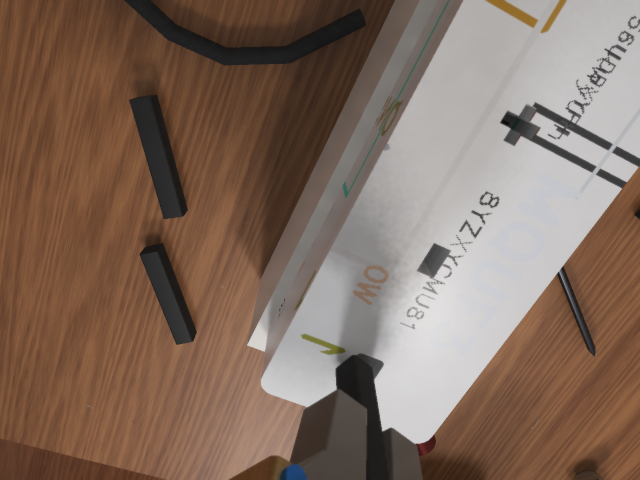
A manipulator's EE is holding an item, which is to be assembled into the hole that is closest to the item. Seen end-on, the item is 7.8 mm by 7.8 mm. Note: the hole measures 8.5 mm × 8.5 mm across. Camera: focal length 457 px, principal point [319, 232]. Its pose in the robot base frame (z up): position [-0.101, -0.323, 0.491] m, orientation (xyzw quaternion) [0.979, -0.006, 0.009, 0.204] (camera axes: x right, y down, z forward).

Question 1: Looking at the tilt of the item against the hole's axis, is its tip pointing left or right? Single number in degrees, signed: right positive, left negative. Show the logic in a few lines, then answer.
Tip at [353, 369]
10 mm back along its center line: [356, 397]
If it were straight, that would be at [357, 396]
The difference has a component of 0.7 px left
At about 3.97 px/mm, that's 0.7 / 3.97 = 0.2 mm
Its rear end leans asin(0.2 / 10) = 1° that way, so its tip points right
So: 1
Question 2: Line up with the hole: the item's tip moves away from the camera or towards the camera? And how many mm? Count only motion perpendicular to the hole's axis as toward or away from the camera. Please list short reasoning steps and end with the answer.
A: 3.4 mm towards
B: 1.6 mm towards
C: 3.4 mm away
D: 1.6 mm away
Tip at [353, 369], hole at [364, 368]
Gap along the axis ≈ 1.6 mm
Pushed straight in, it lands at [353, 365]
Its miss has a component of 4.7 px towards the camera
Scale that way ≈ 2.89 px/mm
Offset = 4.7 / 2.89 = 1.6 mm
So: D
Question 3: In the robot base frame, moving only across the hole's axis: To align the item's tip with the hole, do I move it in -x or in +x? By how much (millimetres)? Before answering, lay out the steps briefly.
Move right ≈ 3.0 mm, along [0.99, 0.14, 0.00]
Move away from the camera ≈ 1.6 mm, along [0.14, -0.99, 0.00]
x: 3.0 × 0.99 + 1.6 × 0.14 = 3.2 mm
So: +x, 3.2 mm
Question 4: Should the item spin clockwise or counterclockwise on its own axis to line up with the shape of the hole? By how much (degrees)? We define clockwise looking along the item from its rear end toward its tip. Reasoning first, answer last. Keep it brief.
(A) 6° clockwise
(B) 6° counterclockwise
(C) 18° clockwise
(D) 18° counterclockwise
Across its tip, its midline runs from [343, 377] to [364, 361]
Matched to the hole, that would run from [347, 379] to [360, 359]
So it's rolled about 18° clockwise
So: D
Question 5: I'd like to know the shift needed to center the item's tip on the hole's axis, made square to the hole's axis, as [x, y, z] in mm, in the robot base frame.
[3.2, -1.2, 0.0]
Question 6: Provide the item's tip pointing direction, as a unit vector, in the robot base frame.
[0.01, 0.04, -1.00]
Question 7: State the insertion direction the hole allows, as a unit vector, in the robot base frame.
[0.00, 0.00, -1.00]
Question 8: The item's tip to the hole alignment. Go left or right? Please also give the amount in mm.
right, 3.0 mm
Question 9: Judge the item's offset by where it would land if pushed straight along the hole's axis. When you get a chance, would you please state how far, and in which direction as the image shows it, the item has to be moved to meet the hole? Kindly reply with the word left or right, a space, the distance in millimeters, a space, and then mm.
right 3.0 mm
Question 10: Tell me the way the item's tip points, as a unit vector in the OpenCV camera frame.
[-0.01, -0.44, 0.90]
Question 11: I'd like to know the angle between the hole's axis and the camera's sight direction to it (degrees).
41°
